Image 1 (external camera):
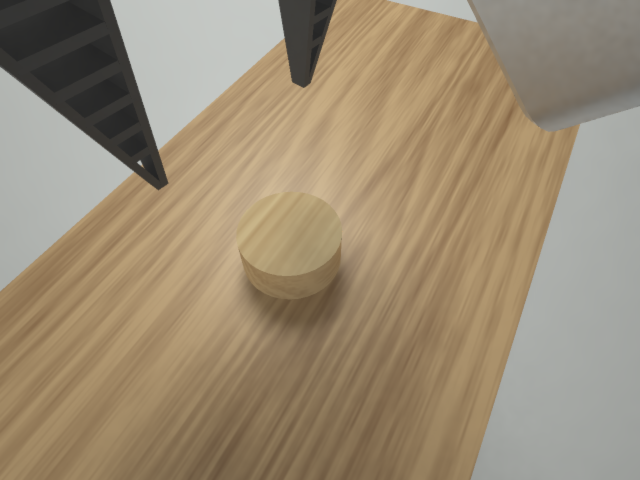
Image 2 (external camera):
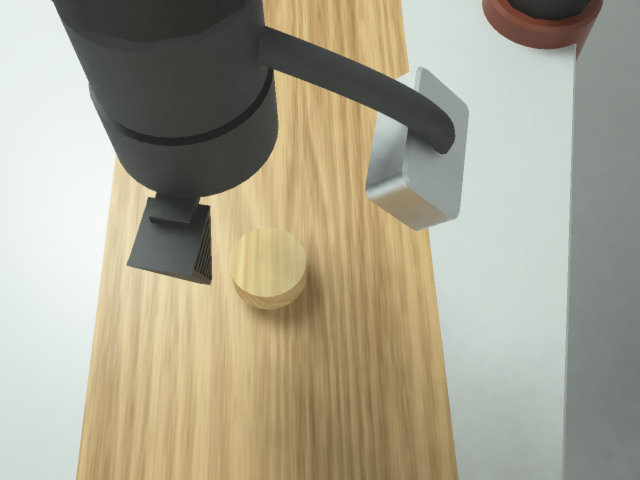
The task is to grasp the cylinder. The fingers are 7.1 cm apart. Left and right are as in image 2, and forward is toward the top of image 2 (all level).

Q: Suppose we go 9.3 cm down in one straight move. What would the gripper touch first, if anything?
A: The table
